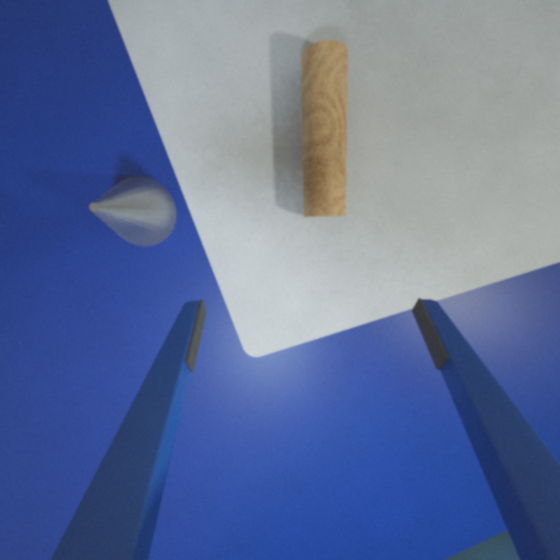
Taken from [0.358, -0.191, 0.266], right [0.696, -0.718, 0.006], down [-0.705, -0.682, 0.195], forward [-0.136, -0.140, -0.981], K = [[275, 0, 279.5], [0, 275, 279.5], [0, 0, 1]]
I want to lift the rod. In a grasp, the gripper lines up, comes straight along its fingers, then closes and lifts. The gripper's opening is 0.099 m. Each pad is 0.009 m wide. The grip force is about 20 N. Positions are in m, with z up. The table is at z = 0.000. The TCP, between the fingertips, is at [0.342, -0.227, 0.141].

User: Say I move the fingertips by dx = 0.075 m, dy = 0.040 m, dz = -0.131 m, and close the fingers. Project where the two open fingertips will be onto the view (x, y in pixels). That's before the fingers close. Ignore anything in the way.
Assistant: [265, 173] and [377, 172]

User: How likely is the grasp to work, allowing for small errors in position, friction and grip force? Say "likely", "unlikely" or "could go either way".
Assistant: likely

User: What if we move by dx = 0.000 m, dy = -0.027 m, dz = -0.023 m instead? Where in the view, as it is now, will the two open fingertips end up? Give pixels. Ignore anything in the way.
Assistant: [251, 326] and [425, 325]

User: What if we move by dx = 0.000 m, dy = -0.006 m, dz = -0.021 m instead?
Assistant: [223, 302] and [403, 301]

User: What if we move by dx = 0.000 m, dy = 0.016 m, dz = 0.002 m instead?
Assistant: [177, 284] and [394, 282]

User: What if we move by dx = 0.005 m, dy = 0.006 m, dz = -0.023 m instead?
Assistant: [213, 279] and [393, 278]
